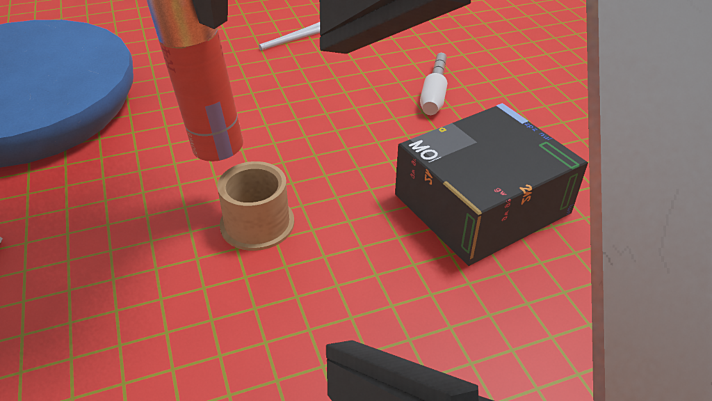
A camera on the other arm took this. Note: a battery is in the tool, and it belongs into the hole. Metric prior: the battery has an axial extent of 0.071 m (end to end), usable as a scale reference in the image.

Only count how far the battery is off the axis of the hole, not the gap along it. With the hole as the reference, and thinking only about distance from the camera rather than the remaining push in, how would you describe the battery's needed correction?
Closer to the camera
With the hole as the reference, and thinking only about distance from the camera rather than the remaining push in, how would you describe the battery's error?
Further from the camera than the target
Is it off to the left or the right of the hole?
left
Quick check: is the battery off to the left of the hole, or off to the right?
It's off to the left.
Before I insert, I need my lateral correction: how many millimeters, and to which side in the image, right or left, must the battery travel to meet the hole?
11 mm, right
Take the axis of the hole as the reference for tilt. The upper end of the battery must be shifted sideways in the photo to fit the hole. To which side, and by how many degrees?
Right, 4°
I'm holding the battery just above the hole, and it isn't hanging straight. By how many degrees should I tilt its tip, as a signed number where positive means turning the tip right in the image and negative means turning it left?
-4°
